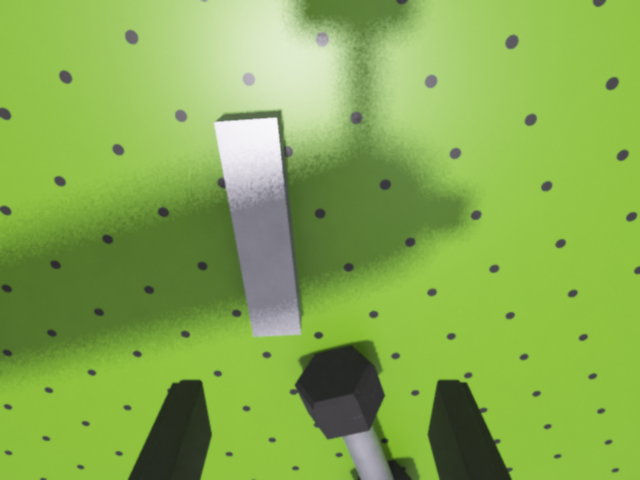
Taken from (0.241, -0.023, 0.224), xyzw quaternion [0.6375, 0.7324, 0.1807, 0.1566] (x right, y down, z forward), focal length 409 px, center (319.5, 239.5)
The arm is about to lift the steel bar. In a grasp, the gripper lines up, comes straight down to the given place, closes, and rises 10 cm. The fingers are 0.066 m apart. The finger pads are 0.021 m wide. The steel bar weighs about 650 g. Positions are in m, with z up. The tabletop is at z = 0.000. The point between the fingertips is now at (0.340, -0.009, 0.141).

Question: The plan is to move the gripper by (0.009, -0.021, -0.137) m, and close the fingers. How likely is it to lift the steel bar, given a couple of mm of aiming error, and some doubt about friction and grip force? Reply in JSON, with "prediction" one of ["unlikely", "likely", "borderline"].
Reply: {"prediction": "likely"}

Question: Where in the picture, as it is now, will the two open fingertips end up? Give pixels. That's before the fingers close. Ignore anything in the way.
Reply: (228, 225) and (338, 225)
